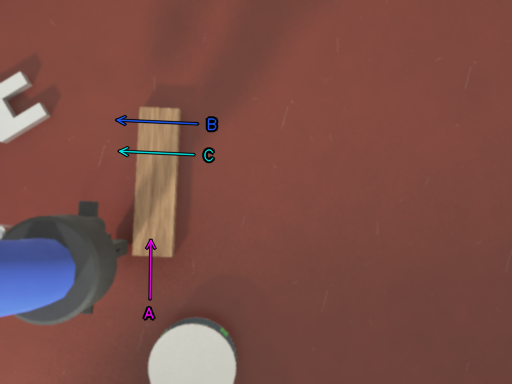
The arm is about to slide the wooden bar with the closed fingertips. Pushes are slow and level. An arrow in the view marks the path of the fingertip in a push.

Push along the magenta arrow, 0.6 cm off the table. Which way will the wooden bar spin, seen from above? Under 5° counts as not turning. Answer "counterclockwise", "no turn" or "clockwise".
no turn
